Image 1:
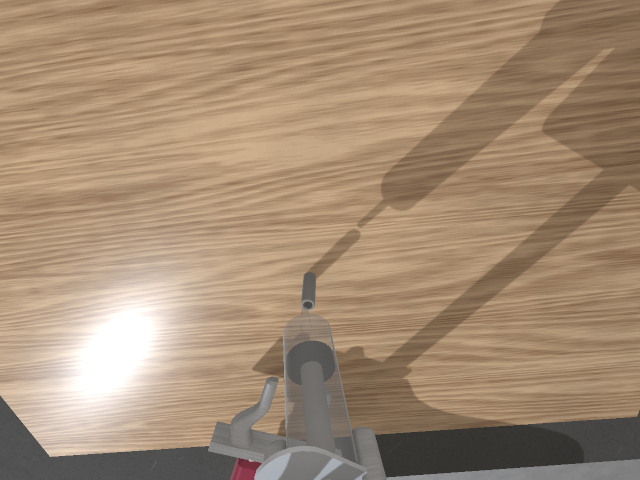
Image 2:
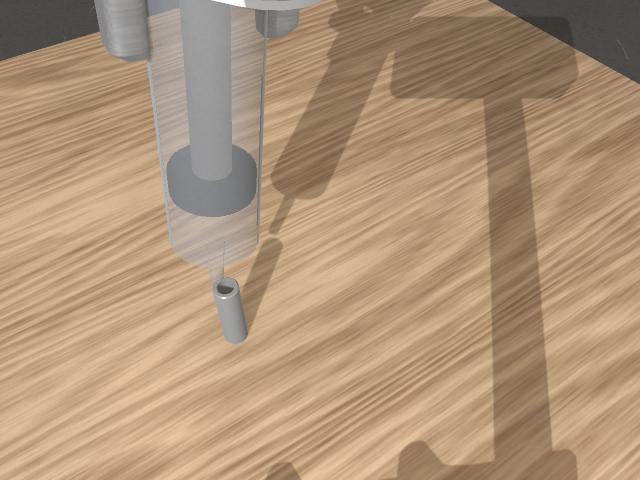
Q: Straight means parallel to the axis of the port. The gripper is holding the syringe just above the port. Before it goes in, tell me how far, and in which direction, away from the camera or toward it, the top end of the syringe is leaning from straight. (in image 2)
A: 2 degrees, away from the camera
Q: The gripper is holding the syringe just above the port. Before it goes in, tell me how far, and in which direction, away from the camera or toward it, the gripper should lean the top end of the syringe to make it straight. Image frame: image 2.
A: 2 degrees, toward the camera
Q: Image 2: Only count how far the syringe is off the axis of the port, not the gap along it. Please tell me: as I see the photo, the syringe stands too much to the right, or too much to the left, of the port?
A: Too much to the left
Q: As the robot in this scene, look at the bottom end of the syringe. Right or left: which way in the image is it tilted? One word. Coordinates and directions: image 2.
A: left
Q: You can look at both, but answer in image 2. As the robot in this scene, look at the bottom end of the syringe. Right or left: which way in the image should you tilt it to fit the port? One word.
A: right
